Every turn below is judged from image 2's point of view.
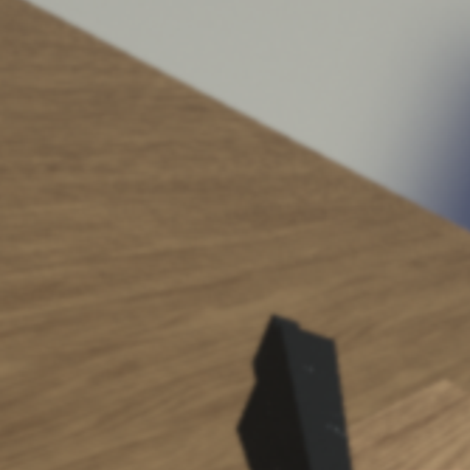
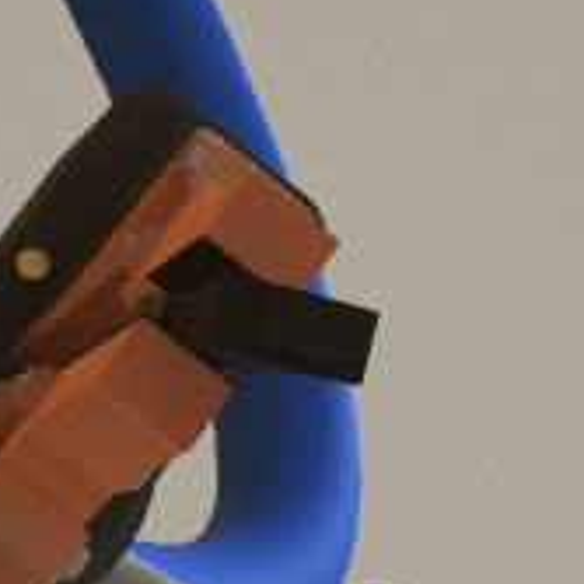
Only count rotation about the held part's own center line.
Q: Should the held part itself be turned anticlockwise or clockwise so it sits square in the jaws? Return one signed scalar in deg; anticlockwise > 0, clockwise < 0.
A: -23.5
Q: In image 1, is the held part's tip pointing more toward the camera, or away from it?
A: away
